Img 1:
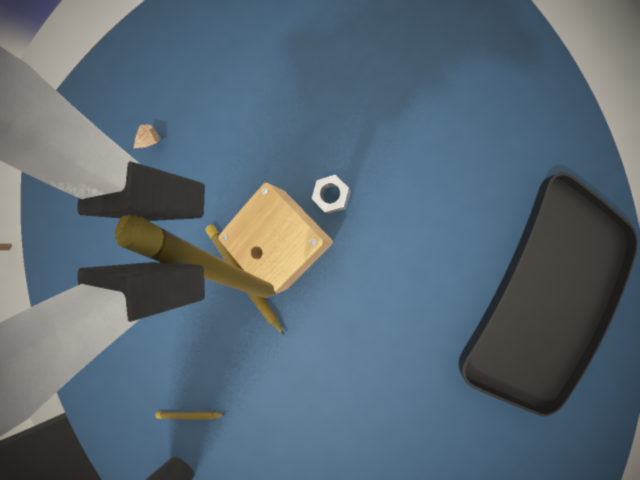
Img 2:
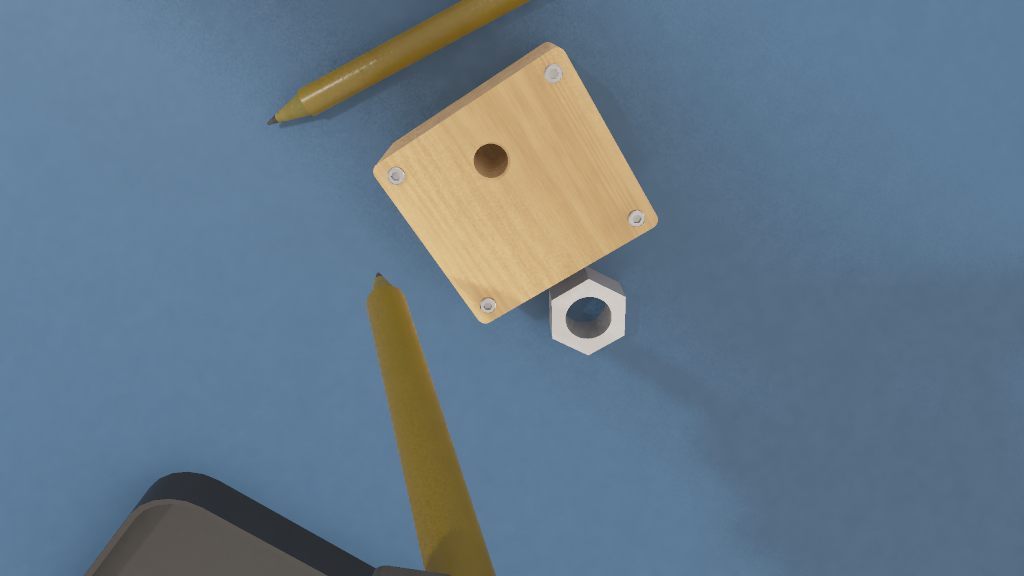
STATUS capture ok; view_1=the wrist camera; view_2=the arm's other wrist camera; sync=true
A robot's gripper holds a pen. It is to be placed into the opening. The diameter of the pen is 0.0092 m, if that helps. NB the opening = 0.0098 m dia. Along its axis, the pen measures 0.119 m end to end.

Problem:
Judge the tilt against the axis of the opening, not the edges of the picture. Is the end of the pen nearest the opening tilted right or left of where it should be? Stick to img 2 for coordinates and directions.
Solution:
left
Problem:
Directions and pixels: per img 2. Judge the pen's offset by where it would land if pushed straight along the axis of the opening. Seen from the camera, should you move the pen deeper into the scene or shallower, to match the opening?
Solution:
Shallower
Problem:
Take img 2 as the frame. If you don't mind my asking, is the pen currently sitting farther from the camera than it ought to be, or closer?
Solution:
farther
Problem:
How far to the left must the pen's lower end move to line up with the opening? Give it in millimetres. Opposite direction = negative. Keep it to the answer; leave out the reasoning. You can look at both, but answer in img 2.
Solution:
-20.2
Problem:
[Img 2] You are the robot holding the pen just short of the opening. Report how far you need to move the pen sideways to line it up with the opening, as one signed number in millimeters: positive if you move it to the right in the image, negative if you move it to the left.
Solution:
+20.2 mm
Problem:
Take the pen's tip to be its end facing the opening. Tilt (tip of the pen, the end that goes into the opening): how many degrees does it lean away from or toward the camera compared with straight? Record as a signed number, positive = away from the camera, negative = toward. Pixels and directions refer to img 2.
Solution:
-1.5°
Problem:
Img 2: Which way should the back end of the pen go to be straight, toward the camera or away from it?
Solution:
Toward the camera, by 1.5°.
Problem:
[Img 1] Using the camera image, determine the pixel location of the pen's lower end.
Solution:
(275, 293)
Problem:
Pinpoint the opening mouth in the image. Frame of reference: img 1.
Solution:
(256, 253)
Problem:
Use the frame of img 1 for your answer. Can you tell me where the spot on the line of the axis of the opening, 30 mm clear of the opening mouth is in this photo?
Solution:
(235, 254)
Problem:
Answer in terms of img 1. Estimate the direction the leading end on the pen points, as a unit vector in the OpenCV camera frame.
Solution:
[0.16, 0.29, 0.94]
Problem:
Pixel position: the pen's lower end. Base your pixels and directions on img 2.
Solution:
(378, 274)
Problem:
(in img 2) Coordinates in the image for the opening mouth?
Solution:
(490, 161)
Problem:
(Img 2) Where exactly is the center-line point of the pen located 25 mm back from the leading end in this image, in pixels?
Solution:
(392, 325)
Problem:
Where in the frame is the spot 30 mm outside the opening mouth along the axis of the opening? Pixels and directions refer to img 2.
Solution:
(489, 187)
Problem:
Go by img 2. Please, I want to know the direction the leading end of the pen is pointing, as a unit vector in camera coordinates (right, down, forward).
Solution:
[-0.29, -0.48, 0.83]
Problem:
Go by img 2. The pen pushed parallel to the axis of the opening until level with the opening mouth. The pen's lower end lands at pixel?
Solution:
(395, 236)
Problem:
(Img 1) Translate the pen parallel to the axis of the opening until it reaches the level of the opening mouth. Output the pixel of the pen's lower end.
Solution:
(291, 286)
